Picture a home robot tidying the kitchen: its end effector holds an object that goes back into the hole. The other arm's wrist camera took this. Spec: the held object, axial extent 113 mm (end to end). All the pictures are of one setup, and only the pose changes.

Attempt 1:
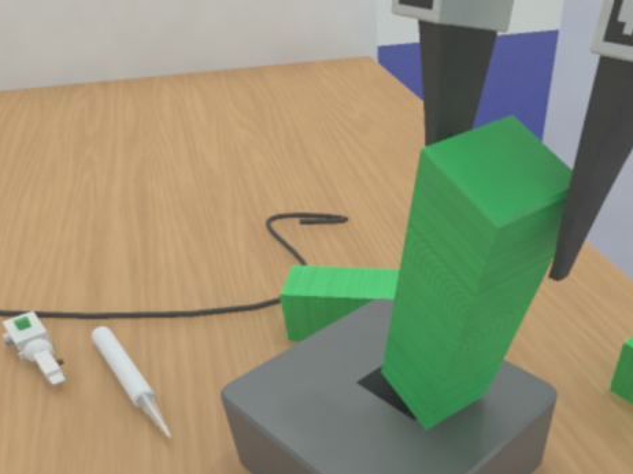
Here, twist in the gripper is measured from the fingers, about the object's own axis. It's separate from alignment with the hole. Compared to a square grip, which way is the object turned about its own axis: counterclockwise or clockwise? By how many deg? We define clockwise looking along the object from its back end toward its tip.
Clockwise, 11.1 degrees

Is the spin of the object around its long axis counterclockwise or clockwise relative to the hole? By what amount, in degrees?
Clockwise, 10.0 degrees

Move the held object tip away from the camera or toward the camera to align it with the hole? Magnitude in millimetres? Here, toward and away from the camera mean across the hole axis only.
Away, 9 mm

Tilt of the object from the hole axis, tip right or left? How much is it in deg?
Left, 8.2 degrees

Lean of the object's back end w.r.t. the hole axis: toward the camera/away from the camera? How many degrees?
Toward, 17.1 degrees
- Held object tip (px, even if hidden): (433, 384)

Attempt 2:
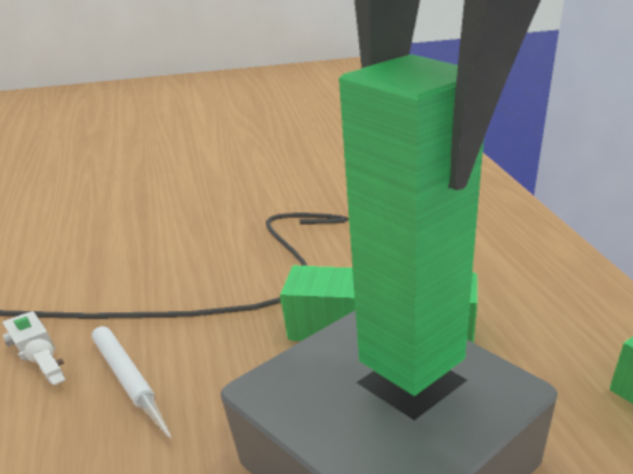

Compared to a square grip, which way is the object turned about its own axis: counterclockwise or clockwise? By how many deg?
0.0 degrees

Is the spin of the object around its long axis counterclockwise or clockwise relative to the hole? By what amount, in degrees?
0.0 degrees

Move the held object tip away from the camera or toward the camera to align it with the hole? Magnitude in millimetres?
0 mm

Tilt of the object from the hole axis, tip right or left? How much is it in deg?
0.0 degrees

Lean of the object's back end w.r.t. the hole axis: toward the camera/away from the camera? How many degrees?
0.0 degrees
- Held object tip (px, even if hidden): (412, 362)

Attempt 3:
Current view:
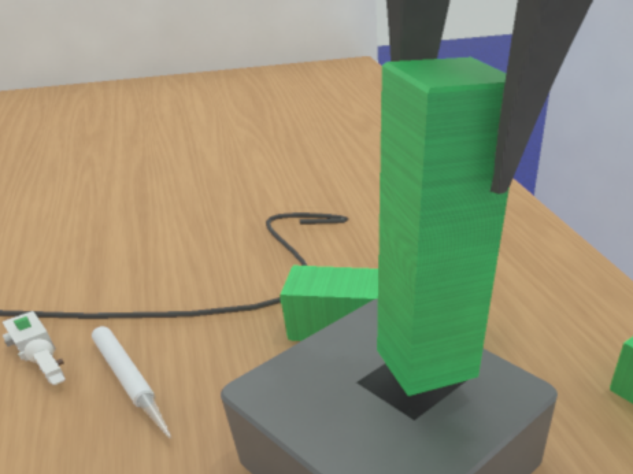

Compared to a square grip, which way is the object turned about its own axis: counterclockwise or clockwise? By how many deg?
Clockwise, 22.0 degrees

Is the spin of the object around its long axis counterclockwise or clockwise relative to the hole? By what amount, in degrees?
Clockwise, 22.0 degrees

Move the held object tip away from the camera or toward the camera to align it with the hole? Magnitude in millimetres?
Away, 3 mm

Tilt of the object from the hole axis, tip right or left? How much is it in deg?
Left, 2.7 degrees

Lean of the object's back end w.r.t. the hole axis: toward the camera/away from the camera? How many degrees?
Away, 1.7 degrees
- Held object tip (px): (426, 365)

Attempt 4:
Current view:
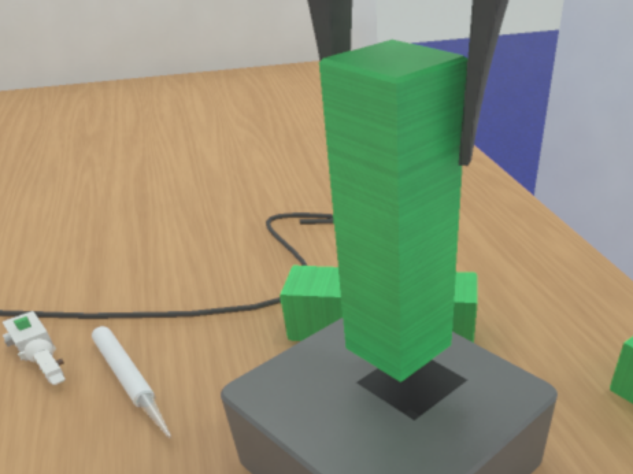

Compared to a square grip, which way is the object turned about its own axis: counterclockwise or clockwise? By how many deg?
Clockwise, 28.4 degrees

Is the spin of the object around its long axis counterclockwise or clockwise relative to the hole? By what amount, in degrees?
Counterclockwise, 0.8 degrees

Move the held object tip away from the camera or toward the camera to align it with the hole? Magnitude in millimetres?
Toward, 5 mm

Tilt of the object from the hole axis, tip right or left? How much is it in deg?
Right, 0.1 degrees

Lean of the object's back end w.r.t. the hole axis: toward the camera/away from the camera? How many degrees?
Toward, 0.6 degrees
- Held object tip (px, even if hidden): (398, 348)

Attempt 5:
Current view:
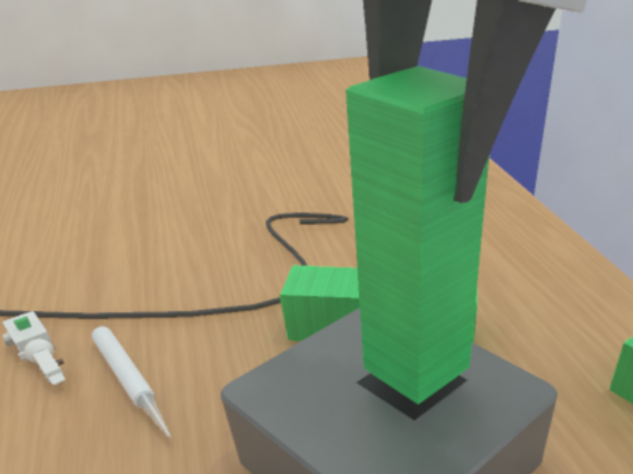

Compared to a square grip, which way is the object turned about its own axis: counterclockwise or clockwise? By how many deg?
0.0 degrees

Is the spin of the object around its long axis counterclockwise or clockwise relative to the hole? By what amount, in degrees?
Clockwise, 1.1 degrees

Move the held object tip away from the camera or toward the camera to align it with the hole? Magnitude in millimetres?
Away, 2 mm

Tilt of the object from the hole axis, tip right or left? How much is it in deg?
0.0 degrees

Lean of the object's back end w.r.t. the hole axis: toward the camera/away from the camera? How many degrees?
0.0 degrees
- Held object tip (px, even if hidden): (416, 369)

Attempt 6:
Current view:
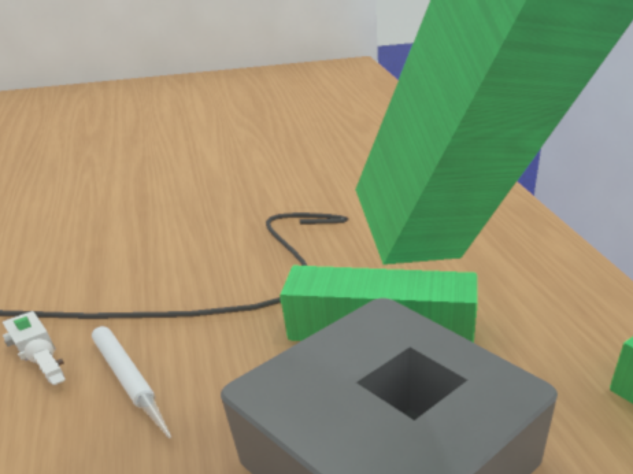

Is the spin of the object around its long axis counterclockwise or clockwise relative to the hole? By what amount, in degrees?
Clockwise, 22.6 degrees

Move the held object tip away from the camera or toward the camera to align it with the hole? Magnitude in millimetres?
Toward, 4 mm

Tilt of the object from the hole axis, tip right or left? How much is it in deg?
Left, 20.7 degrees

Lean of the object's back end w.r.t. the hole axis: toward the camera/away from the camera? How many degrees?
Toward, 22.4 degrees
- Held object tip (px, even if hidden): (407, 226)

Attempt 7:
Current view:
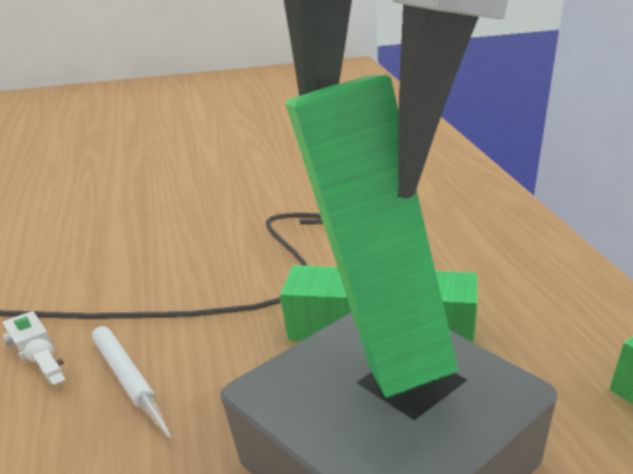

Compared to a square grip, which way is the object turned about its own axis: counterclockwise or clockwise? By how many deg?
Clockwise, 29.4 degrees

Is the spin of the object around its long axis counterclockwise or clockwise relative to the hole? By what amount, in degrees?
Clockwise, 29.6 degrees

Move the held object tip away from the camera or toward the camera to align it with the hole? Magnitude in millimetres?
0 mm

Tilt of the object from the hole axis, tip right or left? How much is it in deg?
Right, 14.0 degrees

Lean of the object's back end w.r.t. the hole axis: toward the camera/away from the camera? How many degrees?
Away, 10.9 degrees
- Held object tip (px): (412, 370)

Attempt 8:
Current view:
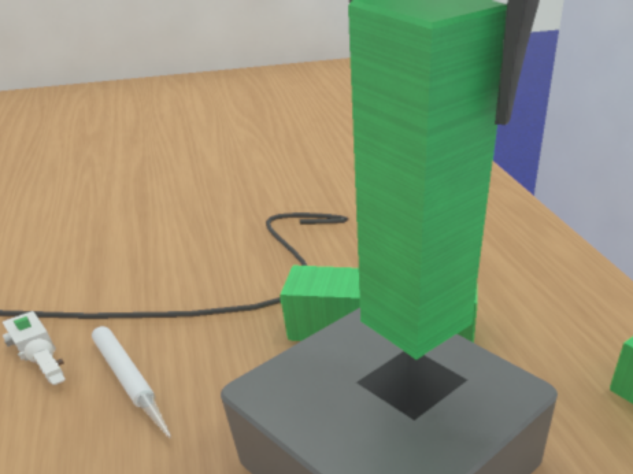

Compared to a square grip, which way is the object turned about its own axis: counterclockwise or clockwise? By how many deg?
Clockwise, 24.5 degrees

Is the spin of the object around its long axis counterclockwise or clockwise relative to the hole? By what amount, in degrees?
Clockwise, 2.3 degrees

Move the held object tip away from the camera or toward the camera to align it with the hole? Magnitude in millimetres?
Toward, 2 mm

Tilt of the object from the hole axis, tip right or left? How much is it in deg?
Left, 1.4 degrees

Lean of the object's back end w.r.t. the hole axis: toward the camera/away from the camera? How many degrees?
Toward, 2.2 degrees
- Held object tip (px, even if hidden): (416, 325)
